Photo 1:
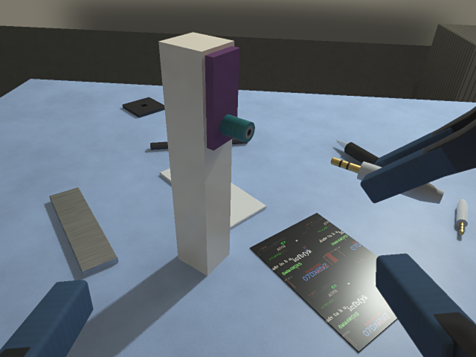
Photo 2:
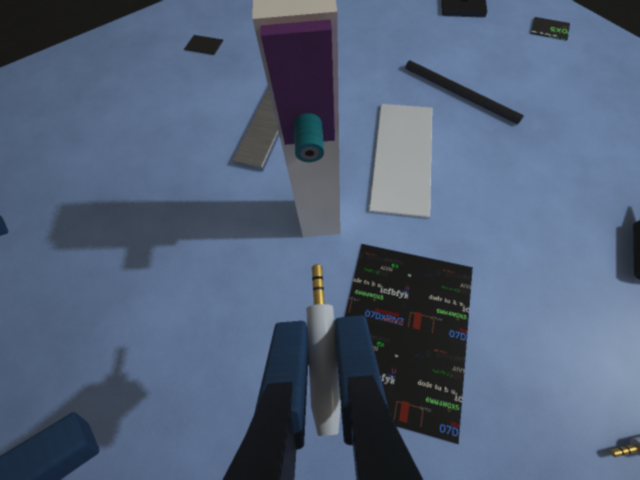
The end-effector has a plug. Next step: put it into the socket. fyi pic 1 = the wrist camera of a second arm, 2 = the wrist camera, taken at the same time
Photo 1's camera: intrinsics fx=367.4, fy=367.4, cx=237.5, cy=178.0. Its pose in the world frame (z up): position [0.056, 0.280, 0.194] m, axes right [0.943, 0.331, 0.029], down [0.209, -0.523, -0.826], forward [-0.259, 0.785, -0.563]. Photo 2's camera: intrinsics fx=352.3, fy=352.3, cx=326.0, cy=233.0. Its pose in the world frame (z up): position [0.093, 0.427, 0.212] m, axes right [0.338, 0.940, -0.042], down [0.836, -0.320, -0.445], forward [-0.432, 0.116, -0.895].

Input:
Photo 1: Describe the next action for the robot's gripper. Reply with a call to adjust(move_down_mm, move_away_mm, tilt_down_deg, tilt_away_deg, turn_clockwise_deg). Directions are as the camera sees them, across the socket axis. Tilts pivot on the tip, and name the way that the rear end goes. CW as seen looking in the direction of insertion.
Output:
adjust(0.0, 0.0, 0, 0, 0)
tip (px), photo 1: (331, 160)
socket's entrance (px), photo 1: (249, 132)
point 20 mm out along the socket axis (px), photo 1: (282, 143)
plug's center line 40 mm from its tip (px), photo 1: (421, 190)
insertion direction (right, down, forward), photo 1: [-0.82, -0.34, 0.46]
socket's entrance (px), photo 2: (309, 153)
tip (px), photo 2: (316, 265)
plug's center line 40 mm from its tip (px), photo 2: (325, 401)
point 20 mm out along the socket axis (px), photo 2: (312, 197)
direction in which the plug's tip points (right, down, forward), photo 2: [-0.07, -0.89, 0.45]
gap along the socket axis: 46.3 mm
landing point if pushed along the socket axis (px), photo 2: (309, 153)
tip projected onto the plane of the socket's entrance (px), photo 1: (249, 132)
